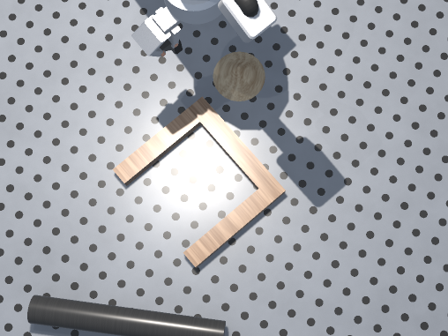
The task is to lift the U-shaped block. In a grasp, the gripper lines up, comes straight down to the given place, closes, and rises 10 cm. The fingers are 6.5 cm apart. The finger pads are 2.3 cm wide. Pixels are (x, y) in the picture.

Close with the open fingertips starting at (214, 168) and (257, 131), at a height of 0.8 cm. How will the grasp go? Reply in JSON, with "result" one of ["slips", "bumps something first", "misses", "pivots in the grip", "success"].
{"result": "success"}
